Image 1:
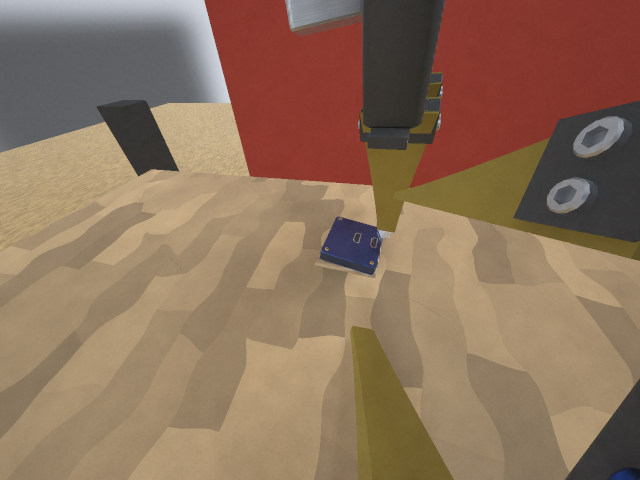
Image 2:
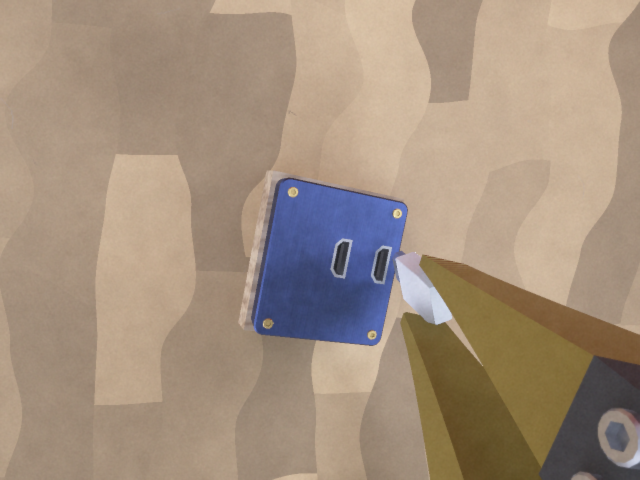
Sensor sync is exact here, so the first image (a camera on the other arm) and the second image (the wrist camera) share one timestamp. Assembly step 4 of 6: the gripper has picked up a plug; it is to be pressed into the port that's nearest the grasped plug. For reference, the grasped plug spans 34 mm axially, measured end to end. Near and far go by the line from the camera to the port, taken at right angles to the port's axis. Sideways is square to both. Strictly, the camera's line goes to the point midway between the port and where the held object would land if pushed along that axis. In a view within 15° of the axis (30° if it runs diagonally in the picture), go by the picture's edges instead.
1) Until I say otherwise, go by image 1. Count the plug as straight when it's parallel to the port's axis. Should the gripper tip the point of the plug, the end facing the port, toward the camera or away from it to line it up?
Toward the camera
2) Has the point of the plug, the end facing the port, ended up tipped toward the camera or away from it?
Away from it
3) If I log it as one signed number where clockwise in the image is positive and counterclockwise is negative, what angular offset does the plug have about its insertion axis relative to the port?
-28.9°
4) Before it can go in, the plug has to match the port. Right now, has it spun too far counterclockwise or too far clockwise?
counterclockwise
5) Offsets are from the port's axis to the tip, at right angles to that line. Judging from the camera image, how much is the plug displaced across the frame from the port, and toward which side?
3.8 mm toward the right
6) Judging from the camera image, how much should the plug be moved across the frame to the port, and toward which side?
3.8 mm toward the left
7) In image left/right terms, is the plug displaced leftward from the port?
No
